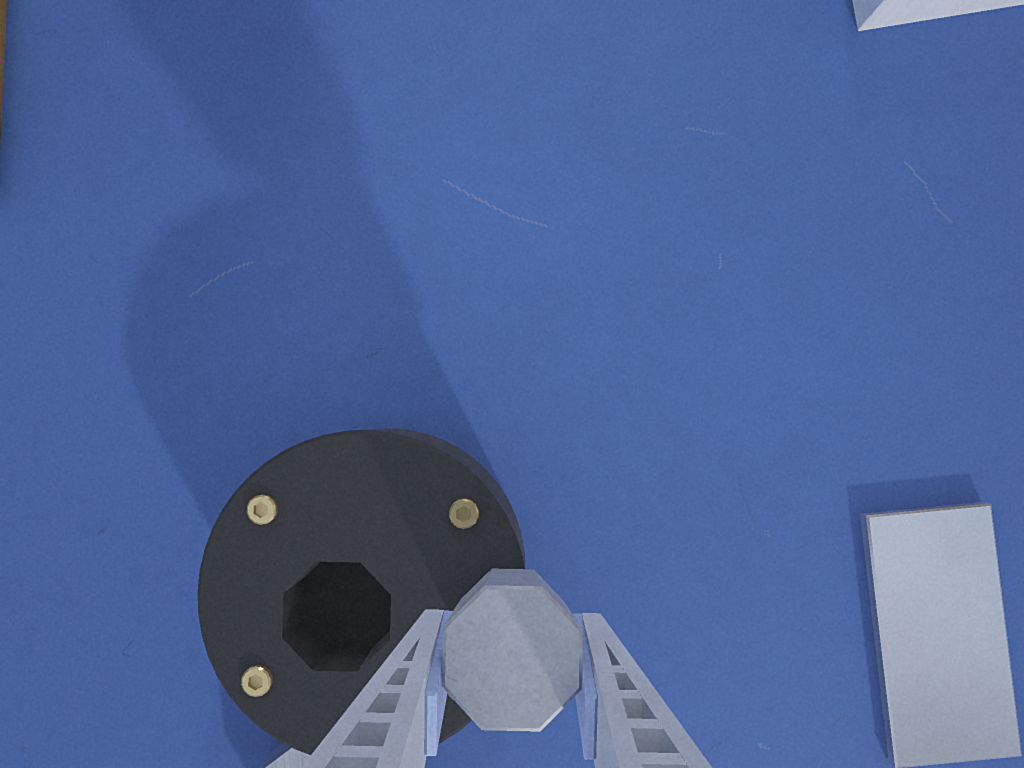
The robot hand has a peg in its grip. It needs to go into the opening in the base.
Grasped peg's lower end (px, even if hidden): (511,620)
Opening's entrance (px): (336,616)
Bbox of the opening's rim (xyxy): [282, 561, 390, 671]
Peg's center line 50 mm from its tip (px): (512,653)
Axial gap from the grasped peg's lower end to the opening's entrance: 3.2 mm
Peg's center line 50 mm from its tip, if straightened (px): (510,687)
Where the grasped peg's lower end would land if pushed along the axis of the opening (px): (512,617)
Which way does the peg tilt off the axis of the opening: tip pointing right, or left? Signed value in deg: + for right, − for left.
0
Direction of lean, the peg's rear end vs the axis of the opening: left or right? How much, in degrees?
0 degrees
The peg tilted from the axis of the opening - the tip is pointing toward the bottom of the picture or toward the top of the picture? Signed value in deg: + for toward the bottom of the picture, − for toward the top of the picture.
7
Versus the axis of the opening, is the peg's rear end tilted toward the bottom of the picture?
No
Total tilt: 7 degrees
